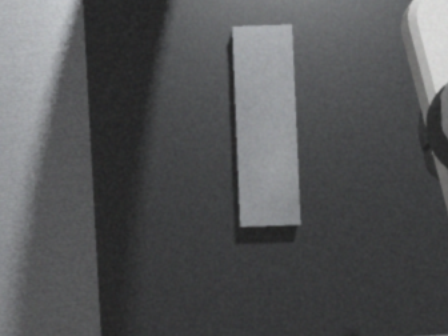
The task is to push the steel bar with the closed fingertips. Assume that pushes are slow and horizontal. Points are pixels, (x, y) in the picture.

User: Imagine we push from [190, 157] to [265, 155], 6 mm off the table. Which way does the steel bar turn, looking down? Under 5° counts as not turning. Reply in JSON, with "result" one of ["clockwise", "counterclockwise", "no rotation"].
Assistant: {"result": "counterclockwise"}
